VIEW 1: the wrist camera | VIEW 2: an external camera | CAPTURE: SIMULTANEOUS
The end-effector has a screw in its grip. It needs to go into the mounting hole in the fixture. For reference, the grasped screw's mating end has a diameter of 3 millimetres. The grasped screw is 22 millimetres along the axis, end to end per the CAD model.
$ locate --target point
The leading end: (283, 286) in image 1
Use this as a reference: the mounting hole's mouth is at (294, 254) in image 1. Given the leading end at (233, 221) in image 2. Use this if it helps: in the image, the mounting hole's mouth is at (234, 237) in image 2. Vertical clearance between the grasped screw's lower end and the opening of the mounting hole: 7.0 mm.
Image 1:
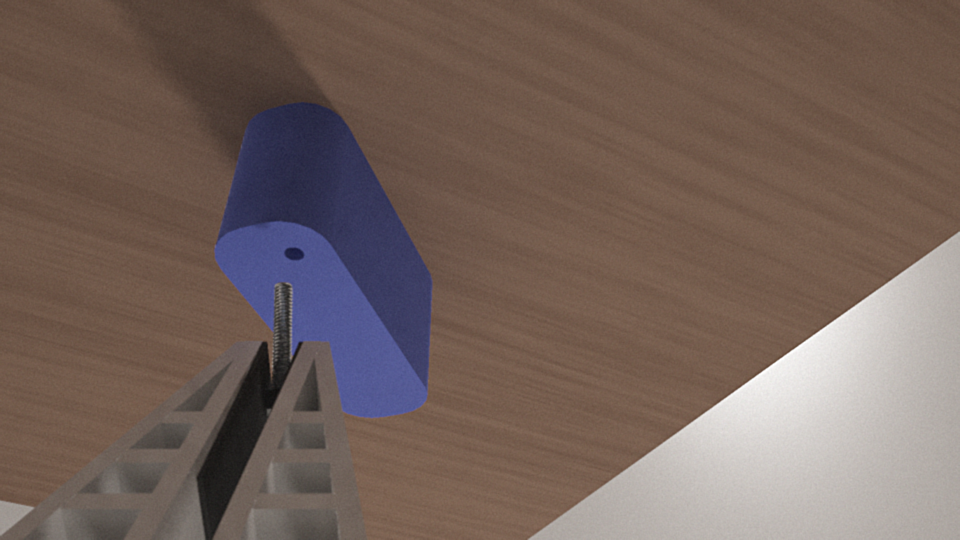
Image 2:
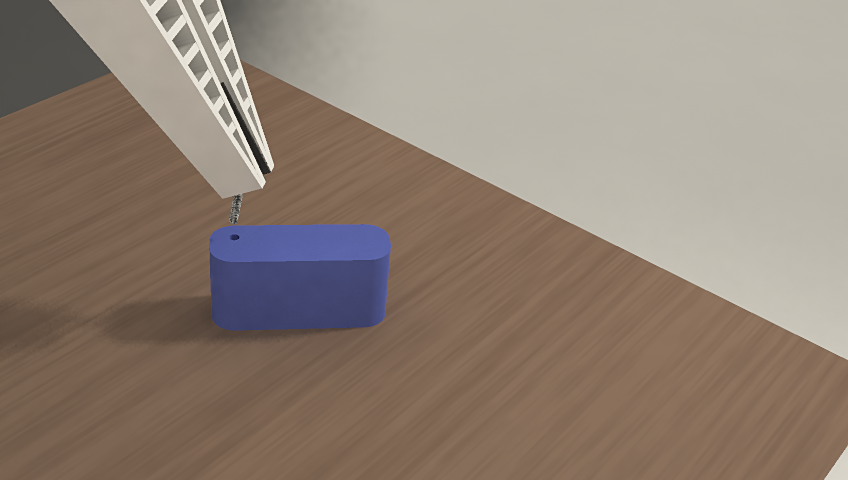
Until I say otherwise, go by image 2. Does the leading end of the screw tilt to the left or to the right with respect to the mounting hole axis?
Left

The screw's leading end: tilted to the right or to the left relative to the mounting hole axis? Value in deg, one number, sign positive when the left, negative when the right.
10

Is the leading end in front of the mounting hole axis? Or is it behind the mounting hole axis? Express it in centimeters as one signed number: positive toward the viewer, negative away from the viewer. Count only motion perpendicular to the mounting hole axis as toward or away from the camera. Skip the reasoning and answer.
0.1

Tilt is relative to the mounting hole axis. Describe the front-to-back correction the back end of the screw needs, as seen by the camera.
Leaning toward the camera

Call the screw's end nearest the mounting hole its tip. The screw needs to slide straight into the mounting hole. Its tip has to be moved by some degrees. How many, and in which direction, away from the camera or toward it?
3 degrees, away from the camera.

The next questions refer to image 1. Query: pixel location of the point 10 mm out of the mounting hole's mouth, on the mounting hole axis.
(285, 300)

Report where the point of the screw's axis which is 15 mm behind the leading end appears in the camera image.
(281, 369)

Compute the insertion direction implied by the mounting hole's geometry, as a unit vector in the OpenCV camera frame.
[0.00, -0.76, 0.65]

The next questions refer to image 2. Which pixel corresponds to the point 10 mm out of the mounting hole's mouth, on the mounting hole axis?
(233, 213)

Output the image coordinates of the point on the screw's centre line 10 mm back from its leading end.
(238, 196)

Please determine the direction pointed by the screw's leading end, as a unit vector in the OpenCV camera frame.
[-0.25, 0.82, 0.52]

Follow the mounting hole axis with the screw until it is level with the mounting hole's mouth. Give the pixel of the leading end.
(233, 238)

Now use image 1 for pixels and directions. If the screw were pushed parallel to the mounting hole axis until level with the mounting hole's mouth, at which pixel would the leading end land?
(289, 253)

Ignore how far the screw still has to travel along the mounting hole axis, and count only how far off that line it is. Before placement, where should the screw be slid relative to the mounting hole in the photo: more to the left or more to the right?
It should be slid more to the right.

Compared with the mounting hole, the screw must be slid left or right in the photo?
Right
